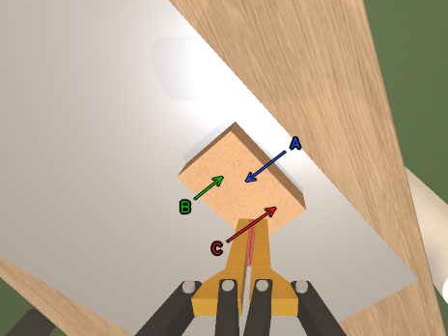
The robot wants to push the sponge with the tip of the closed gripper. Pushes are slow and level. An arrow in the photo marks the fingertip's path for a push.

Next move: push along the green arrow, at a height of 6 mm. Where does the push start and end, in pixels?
From (195, 198) to (221, 177)

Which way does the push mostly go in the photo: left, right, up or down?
right

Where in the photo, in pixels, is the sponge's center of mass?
(244, 186)

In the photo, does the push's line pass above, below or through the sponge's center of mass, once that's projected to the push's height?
Above it

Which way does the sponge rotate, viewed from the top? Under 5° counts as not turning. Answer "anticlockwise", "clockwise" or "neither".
clockwise
